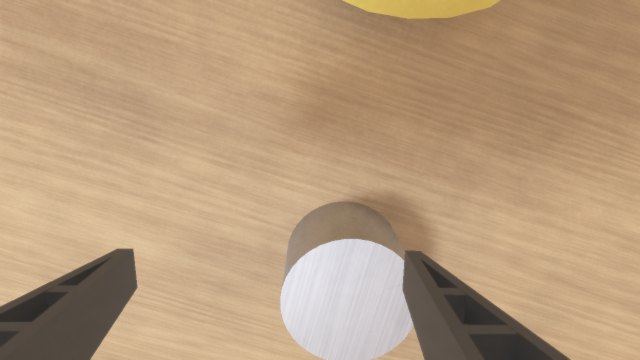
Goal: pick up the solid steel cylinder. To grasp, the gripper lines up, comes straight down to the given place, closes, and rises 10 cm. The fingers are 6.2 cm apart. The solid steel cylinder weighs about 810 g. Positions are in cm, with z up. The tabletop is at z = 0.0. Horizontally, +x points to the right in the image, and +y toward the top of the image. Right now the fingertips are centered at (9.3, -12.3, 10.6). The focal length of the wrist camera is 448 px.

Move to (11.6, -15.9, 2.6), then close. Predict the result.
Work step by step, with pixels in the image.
Open fingertips: (271, 259) and (418, 260)
Their height above the table: 2.6 cm
Way in: clear.
The fingers overlap it by 1.8 cm from their tips.
Width at the pads: 5.3 cm
Once gripped, the pads press on it about 10° from head-on.
Weight: about 810 g
Center of mass: (346, 276), 1.0 cm horizontally from the middle of where it's gripped
The pads can hold that.
Answer: It's held firmly, and lifts cleanly.
